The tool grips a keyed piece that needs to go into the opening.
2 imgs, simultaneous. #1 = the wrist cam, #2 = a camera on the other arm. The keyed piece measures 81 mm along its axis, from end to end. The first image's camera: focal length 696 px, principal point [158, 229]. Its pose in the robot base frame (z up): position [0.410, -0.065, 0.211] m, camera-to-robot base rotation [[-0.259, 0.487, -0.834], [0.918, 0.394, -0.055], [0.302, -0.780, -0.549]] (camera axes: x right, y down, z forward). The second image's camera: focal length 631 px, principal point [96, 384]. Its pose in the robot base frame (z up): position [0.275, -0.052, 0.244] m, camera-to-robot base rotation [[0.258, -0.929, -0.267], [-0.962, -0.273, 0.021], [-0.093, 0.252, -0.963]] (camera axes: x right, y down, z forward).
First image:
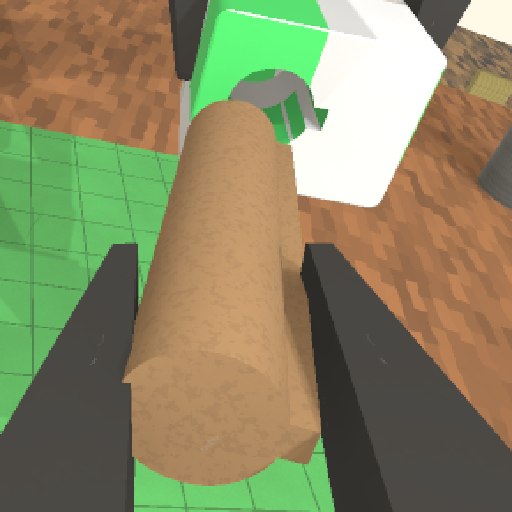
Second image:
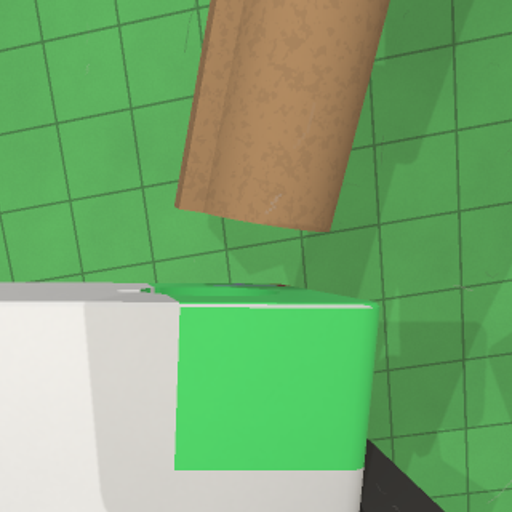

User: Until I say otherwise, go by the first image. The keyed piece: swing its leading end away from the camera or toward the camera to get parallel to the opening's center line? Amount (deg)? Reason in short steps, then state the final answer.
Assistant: If it were straight, the keyed piece would be seen about 30° from end-on
It's seen about 21° from end-on
Its back end leans 30 - 21 = 9° toward the camera, so its leading end points away from the camera
Answer: toward, 9°

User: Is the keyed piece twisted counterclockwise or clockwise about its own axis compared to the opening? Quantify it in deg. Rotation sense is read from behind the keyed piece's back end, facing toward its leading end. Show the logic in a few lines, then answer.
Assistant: Across its leading end, its midline runs from [179, 131] to [281, 154]
Matched to the opening, that would run from [179, 130] to [281, 155]
So it's rolled about 1° counterclockwise
Answer: counterclockwise, 1°

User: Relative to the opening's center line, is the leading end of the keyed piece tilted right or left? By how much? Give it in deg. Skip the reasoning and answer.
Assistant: right, 4°
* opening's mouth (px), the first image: [269, 109]
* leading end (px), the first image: [230, 142]
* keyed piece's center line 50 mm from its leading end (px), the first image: [216, 269]
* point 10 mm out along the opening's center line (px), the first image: [274, 133]
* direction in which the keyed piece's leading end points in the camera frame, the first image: [0.13, -0.47, 0.87]
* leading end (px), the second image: [261, 220]
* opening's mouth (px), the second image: [208, 291]
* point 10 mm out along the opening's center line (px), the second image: [211, 215]
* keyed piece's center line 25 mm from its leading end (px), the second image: [306, 18]
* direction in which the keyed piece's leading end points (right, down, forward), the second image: [-0.14, 0.93, 0.34]
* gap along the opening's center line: 9.6 mm
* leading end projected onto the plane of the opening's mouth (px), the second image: [257, 289]
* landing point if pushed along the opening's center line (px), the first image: [228, 120]

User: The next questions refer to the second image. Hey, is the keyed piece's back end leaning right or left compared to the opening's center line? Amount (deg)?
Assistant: right, 9°

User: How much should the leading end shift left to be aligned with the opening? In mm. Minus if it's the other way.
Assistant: 6.8
